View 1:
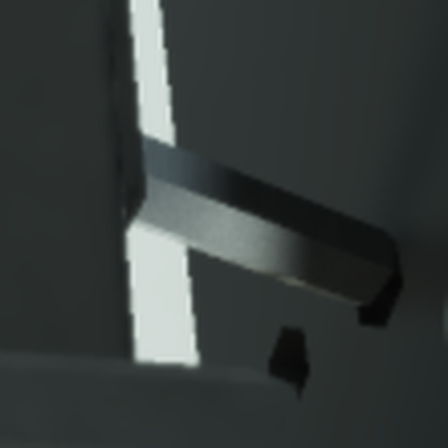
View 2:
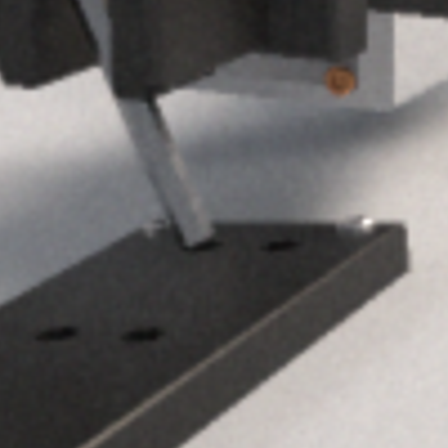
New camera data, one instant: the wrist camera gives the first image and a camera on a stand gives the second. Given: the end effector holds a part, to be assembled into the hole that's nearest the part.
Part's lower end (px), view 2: [198, 242]
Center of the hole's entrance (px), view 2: [203, 246]
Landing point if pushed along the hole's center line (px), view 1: [377, 269]
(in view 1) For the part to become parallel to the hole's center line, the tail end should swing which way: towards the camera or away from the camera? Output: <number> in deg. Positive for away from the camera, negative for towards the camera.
15
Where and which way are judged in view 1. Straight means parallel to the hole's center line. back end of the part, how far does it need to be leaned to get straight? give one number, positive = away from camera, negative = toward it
+15°
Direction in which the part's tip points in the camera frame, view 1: [0.84, 0.31, 0.45]
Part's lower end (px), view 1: [366, 268]
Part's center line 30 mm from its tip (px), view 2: [112, 48]
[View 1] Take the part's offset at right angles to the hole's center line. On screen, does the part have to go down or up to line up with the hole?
Down
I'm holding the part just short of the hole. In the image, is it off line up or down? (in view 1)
up
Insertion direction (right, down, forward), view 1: [0.96, 0.15, 0.22]
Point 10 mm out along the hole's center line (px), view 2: [193, 179]
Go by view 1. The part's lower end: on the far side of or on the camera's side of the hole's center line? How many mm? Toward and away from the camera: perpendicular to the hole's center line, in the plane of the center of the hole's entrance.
Far side, 0.2 mm
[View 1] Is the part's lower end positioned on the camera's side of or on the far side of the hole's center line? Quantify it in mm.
Far side, 0.2 mm
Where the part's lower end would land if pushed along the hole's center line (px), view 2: [199, 247]
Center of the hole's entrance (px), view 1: [377, 282]
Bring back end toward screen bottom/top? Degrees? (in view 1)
Toward screen bottom, 10°
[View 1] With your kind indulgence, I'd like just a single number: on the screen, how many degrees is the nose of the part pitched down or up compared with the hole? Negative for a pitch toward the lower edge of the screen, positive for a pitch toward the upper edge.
-10°
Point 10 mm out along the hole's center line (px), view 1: [225, 260]
